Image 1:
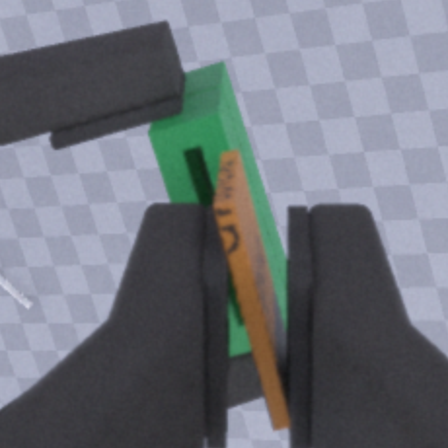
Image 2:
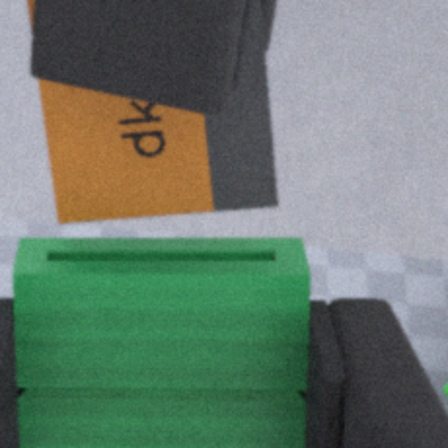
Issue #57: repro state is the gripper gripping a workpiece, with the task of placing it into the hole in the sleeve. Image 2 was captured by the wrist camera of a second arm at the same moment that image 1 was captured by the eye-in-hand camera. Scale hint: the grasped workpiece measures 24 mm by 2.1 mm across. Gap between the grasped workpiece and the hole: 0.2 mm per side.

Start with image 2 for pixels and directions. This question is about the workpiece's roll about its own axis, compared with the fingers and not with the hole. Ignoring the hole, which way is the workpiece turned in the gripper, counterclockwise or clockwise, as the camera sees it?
It's turned counterclockwise in the gripper.

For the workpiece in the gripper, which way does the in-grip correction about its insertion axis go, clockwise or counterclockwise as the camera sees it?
clockwise

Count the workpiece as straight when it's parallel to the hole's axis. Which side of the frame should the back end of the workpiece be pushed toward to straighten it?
Right

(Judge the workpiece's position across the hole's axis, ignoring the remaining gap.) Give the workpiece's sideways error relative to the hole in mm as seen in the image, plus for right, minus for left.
+0.8 mm

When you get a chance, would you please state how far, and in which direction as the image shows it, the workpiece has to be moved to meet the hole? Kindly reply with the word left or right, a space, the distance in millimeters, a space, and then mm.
left 0.8 mm

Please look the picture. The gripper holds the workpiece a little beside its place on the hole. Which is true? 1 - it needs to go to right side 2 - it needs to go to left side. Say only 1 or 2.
2

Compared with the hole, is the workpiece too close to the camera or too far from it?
Too far

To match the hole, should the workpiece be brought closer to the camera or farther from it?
Closer

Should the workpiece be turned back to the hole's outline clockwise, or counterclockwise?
counterclockwise

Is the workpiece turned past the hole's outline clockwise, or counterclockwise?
clockwise

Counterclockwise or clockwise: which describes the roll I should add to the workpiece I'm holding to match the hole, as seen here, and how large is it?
Counterclockwise, 2.5°.

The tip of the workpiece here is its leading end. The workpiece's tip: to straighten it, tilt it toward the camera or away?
Away, by 1.7°.

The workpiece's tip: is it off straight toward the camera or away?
Toward, by 1.7°.

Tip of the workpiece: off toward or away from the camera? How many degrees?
Toward, 1.7°
